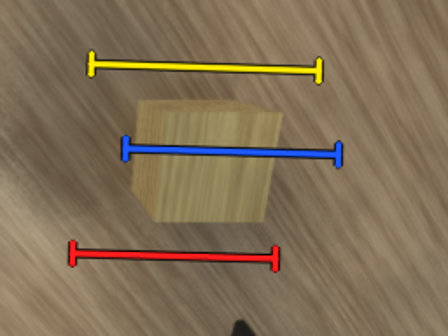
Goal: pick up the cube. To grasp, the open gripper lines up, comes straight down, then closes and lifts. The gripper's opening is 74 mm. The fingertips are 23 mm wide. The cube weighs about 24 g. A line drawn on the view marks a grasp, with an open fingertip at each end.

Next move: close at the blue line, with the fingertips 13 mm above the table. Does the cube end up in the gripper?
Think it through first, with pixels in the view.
Open fingertips: (125, 148) and (338, 154)
Way in: clear.
The fingers overlap it by 21 mm from their tips.
Width at the pads: 33 mm
Once gripped, the pads press on it head-on.
Weight: about 24 g
Center of mass: (196, 156), 1 mm horizontally from the middle of where it's gripped
The pads can hold that.
Answer: Yes
